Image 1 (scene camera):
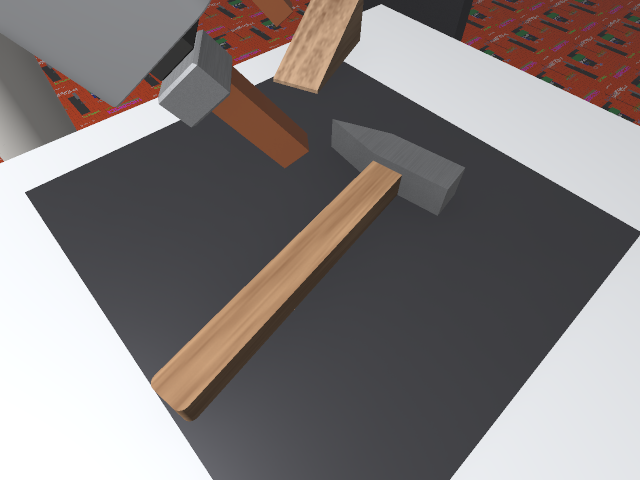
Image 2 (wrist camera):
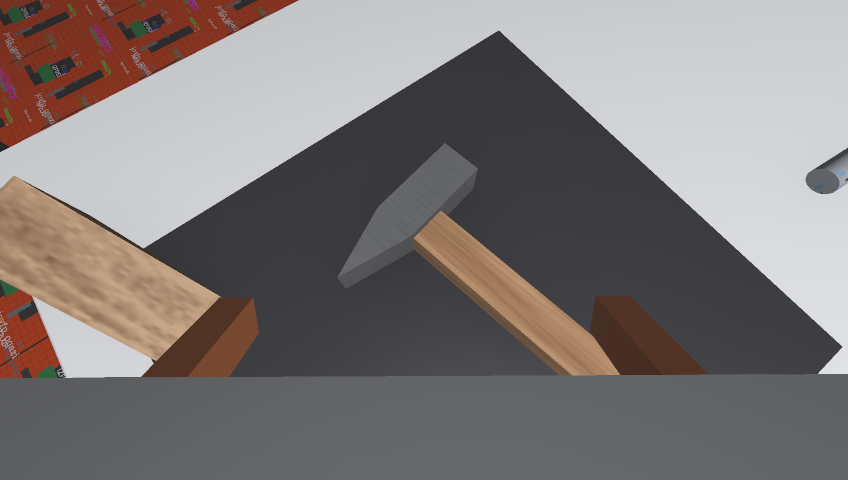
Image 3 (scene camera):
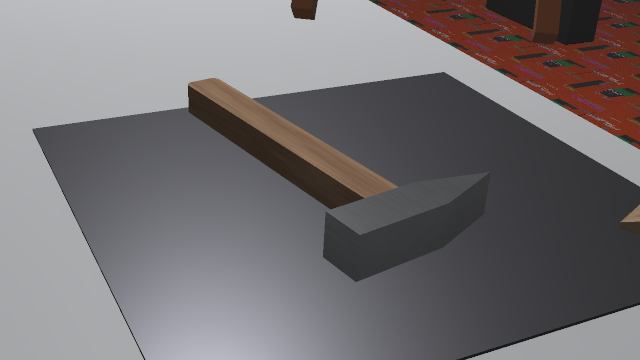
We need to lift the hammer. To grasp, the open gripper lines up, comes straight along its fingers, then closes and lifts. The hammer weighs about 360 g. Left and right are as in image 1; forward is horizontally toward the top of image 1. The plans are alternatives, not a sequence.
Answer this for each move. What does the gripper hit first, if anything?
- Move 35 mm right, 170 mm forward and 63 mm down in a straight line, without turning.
The wedge
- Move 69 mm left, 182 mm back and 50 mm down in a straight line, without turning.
Nothing
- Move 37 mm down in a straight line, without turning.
Nothing
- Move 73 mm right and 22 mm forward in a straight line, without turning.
Nothing
